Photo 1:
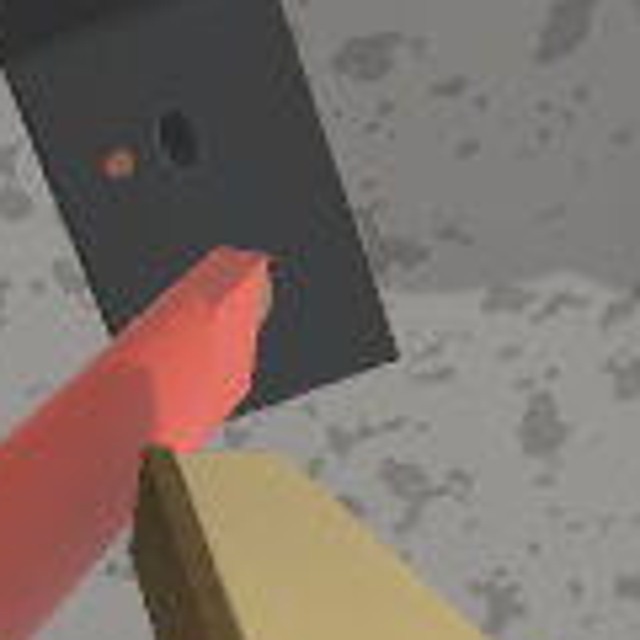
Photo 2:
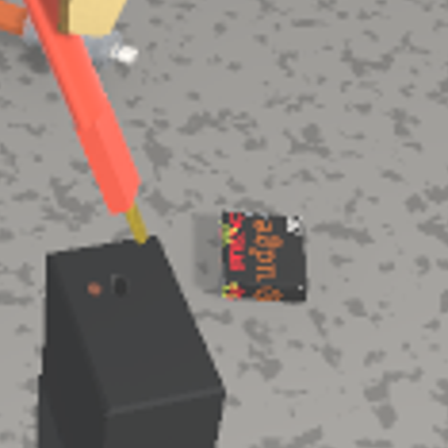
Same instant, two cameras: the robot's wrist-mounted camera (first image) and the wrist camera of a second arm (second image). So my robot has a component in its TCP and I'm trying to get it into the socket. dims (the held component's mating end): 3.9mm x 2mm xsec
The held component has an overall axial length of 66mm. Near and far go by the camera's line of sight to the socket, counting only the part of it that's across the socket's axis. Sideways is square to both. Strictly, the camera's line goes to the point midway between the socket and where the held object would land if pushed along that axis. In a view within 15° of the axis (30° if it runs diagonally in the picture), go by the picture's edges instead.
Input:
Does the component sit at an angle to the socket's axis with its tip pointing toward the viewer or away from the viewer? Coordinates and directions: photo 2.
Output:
Toward

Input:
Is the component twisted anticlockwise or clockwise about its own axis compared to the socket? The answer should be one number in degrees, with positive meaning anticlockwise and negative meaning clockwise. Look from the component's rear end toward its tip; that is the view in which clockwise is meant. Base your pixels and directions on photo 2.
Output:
-25

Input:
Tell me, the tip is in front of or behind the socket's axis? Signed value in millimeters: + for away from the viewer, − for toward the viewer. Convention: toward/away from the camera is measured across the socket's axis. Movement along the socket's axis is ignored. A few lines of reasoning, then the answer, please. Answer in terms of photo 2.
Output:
Photo 2: tip at (142, 239), socket at (120, 285)
Photo 1: tip at (259, 292), socket at (177, 138)
Let g be the gap along the axis, d the offset away from photo 2's camera, and s the offset to the right in photo 2
s ≈ 2.7 mm
In photo 2 it looks 7.0 mm out along the axis: 0.69 g + 0.73 d - 0.01 s = 7.0
In photo 1 it looks 11.1 mm out along the axis: 0.45 g - 0.81 d + 0.38 s = 11.1
Solving: g = 14.7 mm, d = -4.3 mm
Final answer: -4.3

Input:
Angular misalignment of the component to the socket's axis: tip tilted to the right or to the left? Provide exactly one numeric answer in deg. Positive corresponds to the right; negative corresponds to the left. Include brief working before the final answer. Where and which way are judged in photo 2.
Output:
Tip at (142, 239)
30 mm back along its center line: (69, 58)
If it were straight, that would be at (160, 78)
The difference has a component of 94.1 px to the left
At about 7.4 px/mm, that's 94.1 / 7.4 = 12.7 mm
Its rear end leans asin(12.7 / 30) = 25° that way, so its tip points to the right
Final answer: 25
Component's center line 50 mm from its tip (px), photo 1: (19, 537)
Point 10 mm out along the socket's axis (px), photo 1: (206, 201)
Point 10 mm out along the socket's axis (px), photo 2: (124, 240)
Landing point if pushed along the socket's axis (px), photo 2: (135, 307)
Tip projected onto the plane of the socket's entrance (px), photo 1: (212, 193)

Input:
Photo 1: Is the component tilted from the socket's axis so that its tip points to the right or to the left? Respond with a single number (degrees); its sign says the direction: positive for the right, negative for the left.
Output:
16

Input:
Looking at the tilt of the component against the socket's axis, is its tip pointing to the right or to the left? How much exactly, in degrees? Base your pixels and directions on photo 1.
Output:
Right, 16°
